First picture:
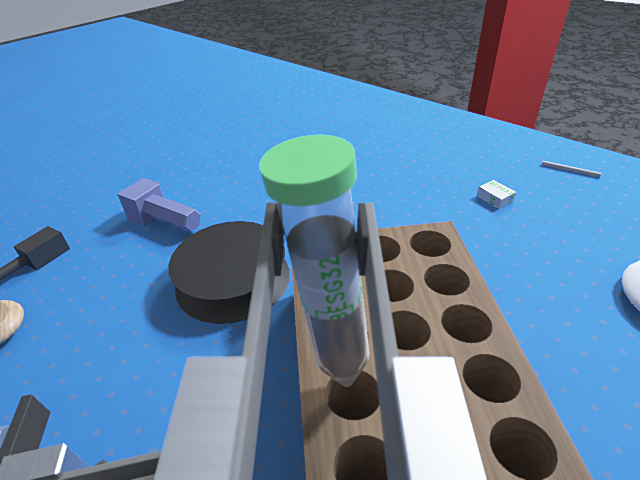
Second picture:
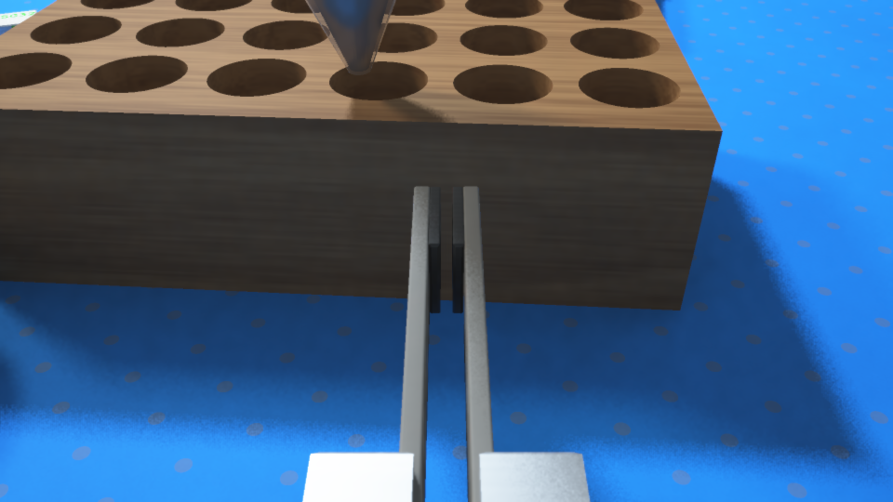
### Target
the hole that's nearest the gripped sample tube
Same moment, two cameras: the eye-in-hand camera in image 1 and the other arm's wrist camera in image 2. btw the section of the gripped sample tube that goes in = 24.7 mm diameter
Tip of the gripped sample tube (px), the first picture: (346, 381)
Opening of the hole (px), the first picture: (353, 393)
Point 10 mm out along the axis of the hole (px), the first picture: (353, 381)
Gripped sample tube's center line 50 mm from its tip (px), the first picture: (334, 313)
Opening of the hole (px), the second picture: (378, 79)
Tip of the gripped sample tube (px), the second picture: (359, 69)
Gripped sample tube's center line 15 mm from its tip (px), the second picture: (354, 16)
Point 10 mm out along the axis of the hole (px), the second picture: (376, 44)
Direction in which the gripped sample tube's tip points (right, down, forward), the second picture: [0.02, 0.76, 0.65]
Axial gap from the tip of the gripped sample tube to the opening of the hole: 3.7 mm
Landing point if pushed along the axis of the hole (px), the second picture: (360, 82)
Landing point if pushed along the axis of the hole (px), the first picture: (347, 385)
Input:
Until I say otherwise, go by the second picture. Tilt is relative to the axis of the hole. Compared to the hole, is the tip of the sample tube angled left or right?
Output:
Right.
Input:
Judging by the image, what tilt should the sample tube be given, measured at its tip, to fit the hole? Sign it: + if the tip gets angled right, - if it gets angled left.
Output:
-2°
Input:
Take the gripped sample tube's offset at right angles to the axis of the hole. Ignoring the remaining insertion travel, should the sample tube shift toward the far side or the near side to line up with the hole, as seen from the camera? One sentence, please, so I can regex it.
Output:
It should shift toward the far side.
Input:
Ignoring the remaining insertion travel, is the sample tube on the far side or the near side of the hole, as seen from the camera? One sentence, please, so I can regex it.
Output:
It is on the near side.
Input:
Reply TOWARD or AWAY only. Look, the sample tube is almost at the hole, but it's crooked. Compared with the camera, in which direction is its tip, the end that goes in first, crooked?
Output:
AWAY
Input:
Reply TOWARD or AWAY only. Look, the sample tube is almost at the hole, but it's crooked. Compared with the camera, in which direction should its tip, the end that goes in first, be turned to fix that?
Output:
TOWARD
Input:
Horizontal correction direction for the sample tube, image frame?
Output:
right
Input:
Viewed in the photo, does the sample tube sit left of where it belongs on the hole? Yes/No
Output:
Yes
